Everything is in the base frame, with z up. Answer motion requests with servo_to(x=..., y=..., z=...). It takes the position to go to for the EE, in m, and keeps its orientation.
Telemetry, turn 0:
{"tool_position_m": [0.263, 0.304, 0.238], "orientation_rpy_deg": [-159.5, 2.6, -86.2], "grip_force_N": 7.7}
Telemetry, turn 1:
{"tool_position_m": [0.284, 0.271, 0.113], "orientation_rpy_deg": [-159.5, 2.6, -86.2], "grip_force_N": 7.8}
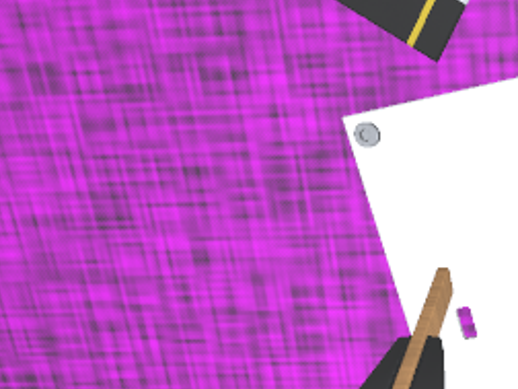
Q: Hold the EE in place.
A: servo_to(x=0.284, y=0.271, z=0.113)
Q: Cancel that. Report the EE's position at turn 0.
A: [0.263, 0.304, 0.238]
